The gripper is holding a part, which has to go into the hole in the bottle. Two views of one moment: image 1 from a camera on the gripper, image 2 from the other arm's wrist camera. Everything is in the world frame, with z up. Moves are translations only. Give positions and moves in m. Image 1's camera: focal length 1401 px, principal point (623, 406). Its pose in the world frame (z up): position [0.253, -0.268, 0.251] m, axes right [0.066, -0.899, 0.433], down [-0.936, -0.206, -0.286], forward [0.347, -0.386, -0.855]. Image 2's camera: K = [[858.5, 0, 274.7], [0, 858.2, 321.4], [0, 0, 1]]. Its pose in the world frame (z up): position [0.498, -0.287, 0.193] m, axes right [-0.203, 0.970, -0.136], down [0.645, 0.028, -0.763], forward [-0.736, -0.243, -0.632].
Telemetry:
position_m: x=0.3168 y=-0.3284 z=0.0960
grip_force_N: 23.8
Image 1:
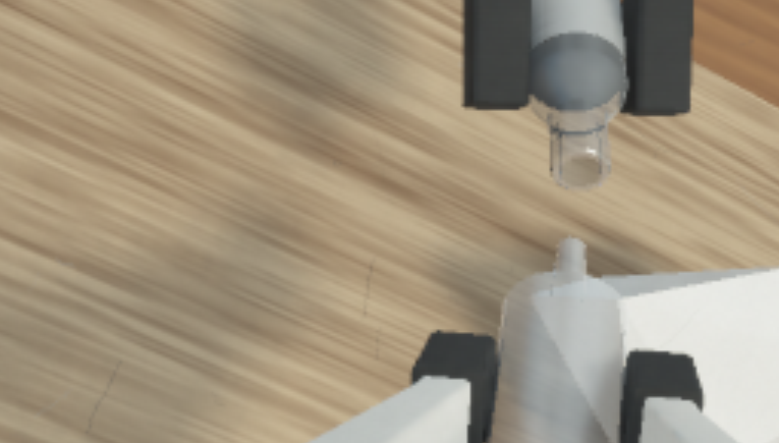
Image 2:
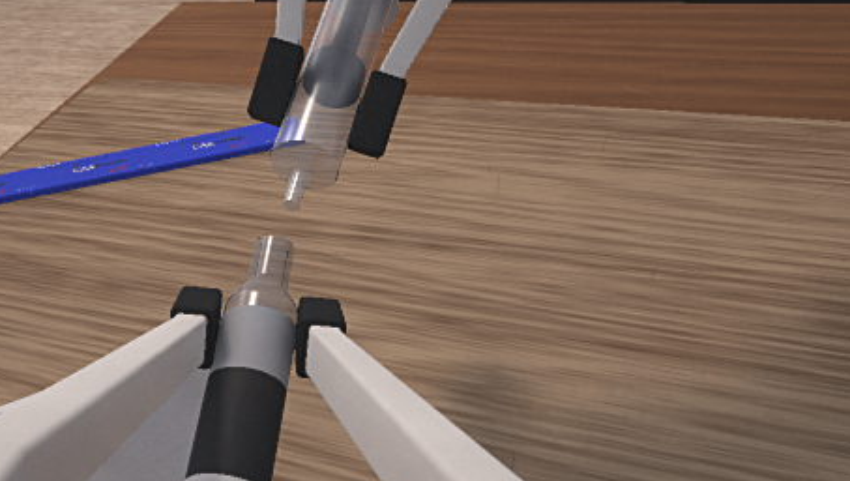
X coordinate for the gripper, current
0.3168 m

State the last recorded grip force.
23.8 N

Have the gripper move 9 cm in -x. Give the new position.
x=0.2268 y=-0.3284 z=0.0960
